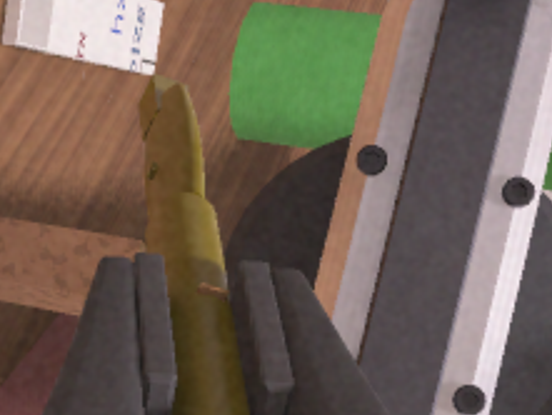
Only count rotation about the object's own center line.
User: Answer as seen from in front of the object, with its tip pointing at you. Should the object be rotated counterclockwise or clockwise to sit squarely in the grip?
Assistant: Clockwise
